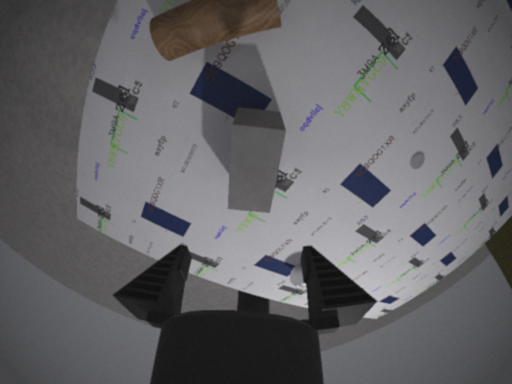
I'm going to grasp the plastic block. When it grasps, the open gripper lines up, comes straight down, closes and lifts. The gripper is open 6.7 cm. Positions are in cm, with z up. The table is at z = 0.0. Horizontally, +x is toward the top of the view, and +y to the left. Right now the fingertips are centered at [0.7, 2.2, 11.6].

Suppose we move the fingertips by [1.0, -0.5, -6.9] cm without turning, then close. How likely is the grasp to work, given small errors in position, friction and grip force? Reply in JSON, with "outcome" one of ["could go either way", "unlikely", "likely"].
{"outcome": "could go either way"}
